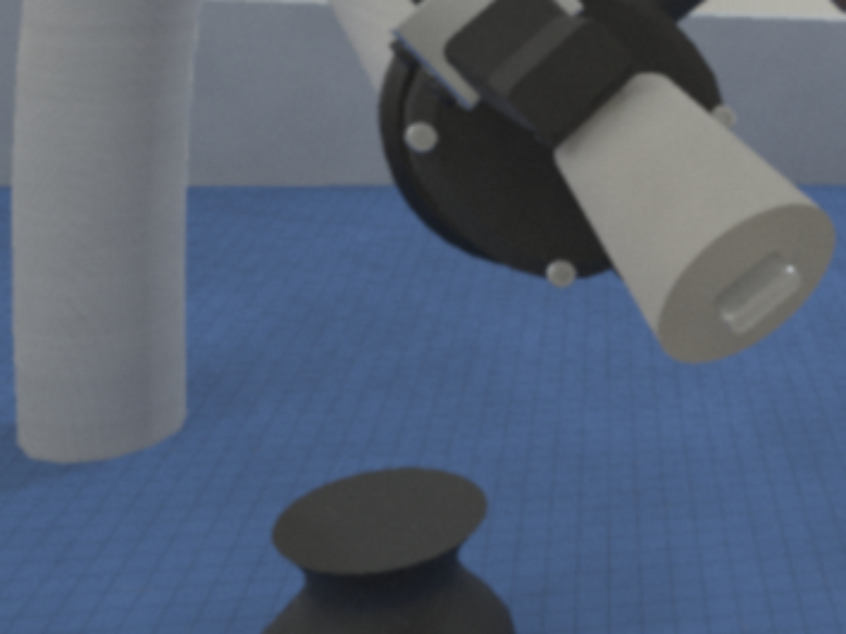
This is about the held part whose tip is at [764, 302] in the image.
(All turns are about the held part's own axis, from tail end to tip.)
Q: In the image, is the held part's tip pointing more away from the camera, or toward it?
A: Toward
